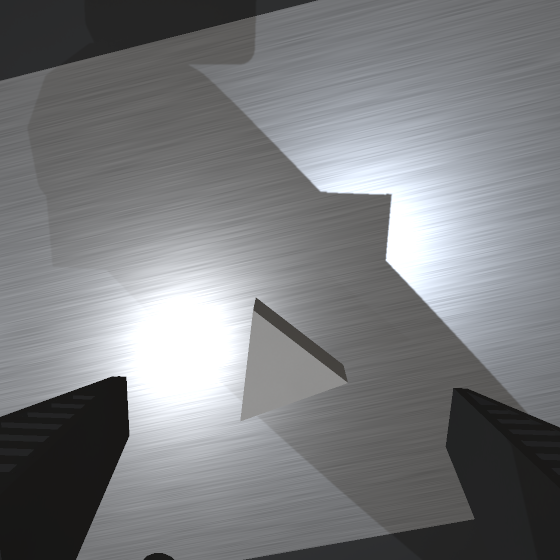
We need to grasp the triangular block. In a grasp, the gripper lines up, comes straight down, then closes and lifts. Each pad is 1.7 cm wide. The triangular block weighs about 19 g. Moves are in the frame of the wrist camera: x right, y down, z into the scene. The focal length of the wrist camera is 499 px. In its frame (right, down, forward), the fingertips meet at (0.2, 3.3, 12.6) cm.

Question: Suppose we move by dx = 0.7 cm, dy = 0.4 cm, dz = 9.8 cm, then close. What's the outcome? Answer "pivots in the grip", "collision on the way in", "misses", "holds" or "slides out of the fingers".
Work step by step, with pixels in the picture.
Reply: Open fingertips: (210, 361) and (391, 367)
Their height above the table: 0.8 cm
Way in: clear.
The fingers overlap it by 1.0 cm from their tips.
Width at the pads: 4.4 cm
Once gripped, the pads press on it head-on.
Weight: about 19 g
Center of mass: (280, 363), 0.6 cm horizontally from the middle of where it's gripped
The pads can hold that.
Answer: holds

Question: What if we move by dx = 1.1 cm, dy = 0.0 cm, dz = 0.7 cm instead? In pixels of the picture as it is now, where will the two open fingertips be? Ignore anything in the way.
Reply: (177, 399) and (482, 410)
